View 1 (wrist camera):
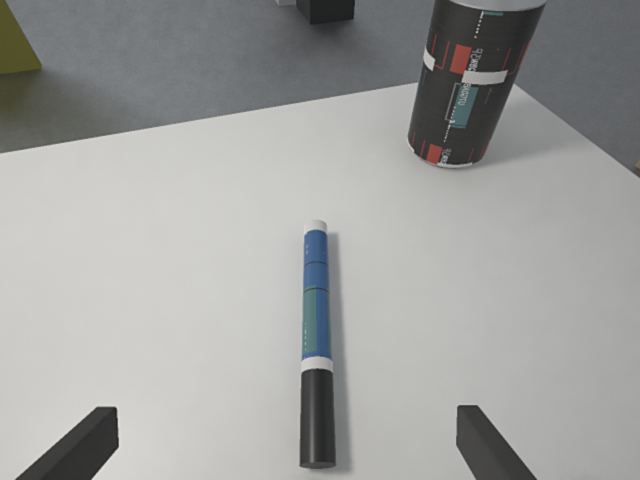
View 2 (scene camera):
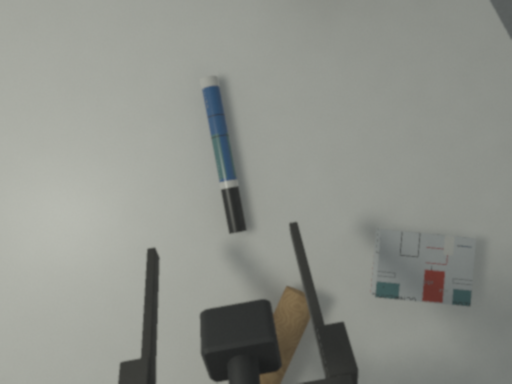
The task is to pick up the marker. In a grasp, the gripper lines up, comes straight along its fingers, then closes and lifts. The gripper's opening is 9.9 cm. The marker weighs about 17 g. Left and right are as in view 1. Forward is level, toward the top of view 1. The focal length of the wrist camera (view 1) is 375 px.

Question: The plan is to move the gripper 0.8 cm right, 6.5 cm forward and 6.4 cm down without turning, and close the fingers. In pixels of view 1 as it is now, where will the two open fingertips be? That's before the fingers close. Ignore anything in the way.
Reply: (224, 326) and (408, 325)

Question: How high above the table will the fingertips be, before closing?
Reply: 1.2 cm

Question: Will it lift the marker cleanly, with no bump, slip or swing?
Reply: Yes.
